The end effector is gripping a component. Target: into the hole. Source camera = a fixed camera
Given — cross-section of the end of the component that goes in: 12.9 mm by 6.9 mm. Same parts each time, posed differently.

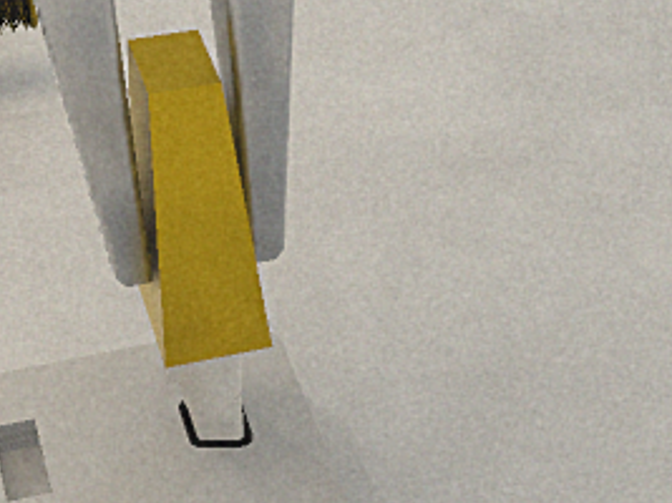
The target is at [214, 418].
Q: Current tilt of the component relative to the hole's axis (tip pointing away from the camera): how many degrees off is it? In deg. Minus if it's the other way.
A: 0
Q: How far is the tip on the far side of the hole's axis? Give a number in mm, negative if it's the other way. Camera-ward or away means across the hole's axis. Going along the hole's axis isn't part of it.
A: 0.0
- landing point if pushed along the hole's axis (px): [214, 418]
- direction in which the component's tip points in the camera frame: [-0.04, 0.77, 0.63]

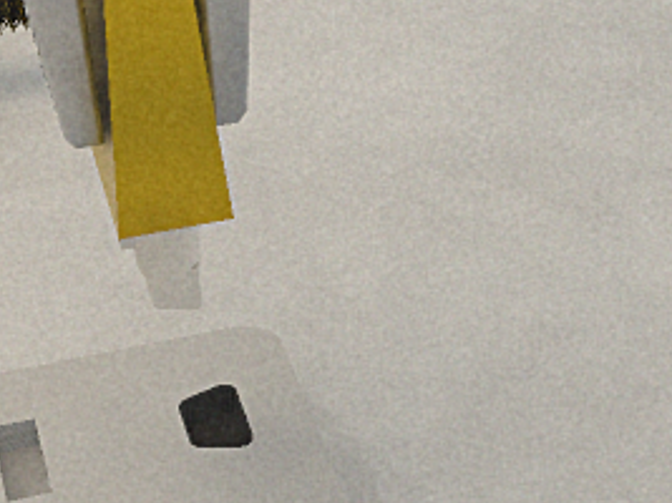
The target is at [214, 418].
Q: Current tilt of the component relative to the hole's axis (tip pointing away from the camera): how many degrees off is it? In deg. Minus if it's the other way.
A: +7
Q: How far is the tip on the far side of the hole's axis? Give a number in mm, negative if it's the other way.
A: +1.1
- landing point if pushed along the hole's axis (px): [187, 417]
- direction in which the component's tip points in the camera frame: [-0.08, 0.69, 0.72]

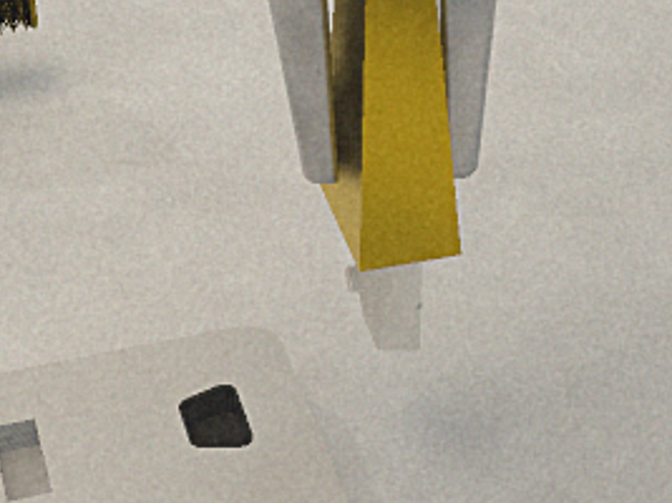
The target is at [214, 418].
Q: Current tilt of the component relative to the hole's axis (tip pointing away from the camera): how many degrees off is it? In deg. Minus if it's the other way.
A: 0
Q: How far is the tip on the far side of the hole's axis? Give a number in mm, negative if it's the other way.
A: +8.8
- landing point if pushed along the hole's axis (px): [391, 369]
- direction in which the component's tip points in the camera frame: [-0.06, 0.78, 0.63]

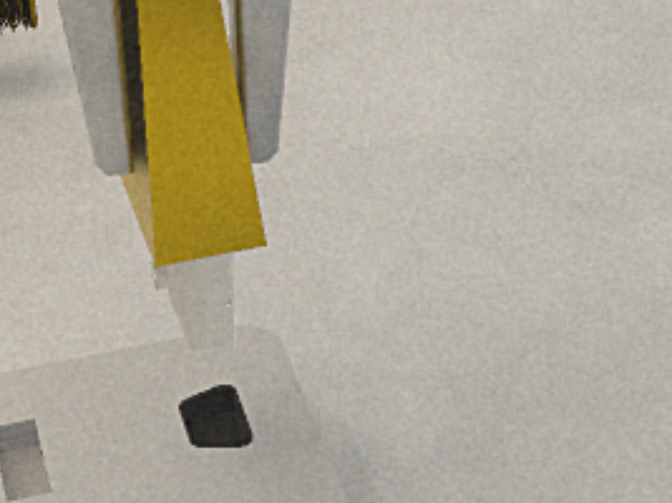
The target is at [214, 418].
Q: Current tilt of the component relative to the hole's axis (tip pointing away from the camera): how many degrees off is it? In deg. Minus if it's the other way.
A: 0
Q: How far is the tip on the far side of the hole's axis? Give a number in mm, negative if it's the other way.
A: -0.4
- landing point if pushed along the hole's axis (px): [215, 420]
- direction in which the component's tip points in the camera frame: [-0.04, 0.77, 0.63]

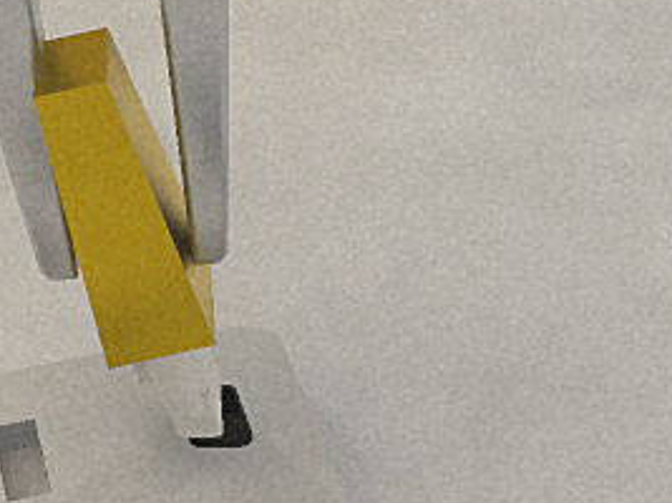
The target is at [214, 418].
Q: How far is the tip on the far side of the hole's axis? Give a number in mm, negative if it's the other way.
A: -0.8
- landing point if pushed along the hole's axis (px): [201, 423]
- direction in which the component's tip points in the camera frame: [0.14, 0.76, 0.64]

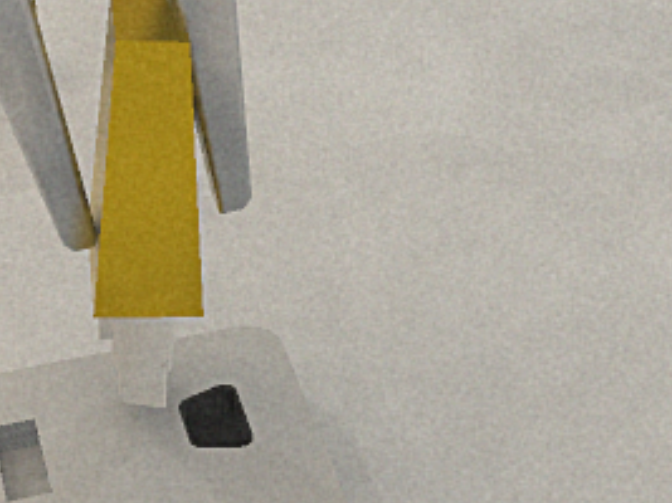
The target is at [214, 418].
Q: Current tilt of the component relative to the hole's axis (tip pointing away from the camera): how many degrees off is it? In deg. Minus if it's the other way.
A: -1
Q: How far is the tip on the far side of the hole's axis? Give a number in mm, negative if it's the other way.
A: +6.8
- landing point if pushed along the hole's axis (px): [144, 399]
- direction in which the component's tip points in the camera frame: [-0.15, 0.80, 0.59]

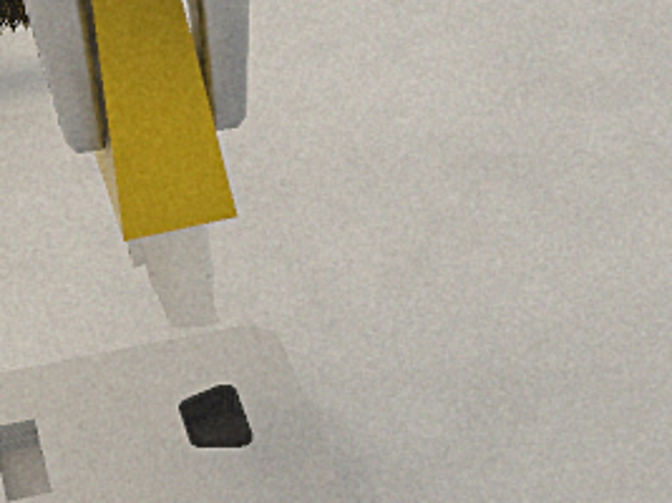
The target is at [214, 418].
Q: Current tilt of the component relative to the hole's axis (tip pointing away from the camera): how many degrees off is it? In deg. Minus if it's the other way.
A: -1
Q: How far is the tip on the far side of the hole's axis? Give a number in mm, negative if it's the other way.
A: -1.1
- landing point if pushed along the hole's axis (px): [201, 424]
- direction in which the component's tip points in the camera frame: [0.01, 0.78, 0.63]

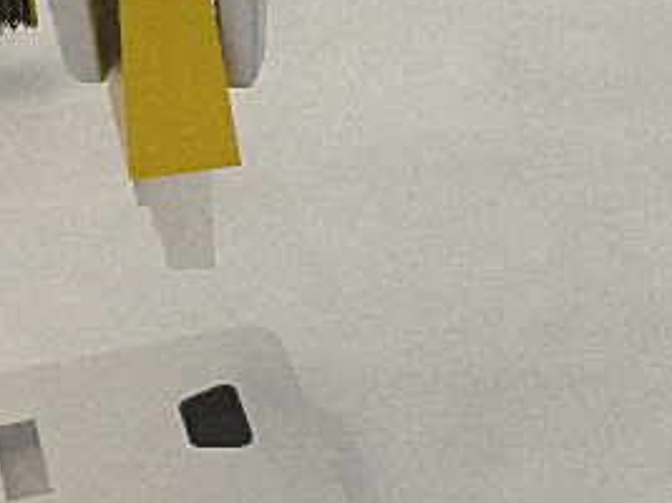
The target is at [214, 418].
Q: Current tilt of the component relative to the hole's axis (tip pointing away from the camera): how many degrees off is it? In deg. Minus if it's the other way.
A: 0
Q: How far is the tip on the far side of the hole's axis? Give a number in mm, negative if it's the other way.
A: +10.8
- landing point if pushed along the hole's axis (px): [201, 375]
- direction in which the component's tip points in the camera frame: [-0.05, 0.77, 0.63]
